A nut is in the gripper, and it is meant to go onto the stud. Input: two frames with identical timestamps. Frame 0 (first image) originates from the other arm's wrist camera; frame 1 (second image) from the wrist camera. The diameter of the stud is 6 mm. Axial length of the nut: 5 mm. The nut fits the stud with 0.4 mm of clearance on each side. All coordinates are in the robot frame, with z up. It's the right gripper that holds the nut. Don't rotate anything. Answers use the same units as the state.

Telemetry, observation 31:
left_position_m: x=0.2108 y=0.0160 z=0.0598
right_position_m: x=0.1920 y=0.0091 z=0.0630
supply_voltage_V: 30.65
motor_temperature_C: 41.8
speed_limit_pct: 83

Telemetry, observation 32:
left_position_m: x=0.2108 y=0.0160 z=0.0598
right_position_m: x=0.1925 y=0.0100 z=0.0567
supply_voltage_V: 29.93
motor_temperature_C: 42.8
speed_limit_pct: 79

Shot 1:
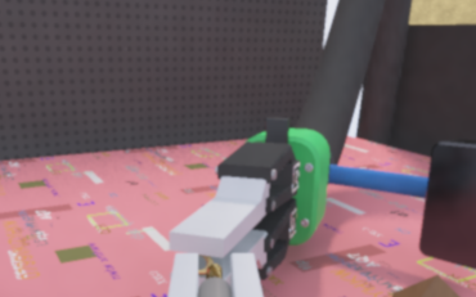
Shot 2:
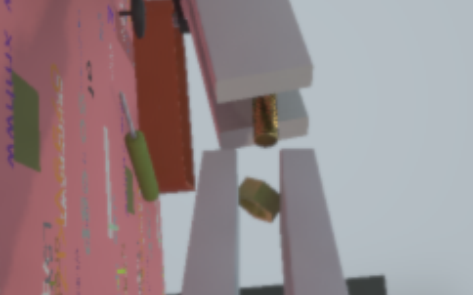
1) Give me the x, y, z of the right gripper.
x=0.1925 y=0.0100 z=0.0567
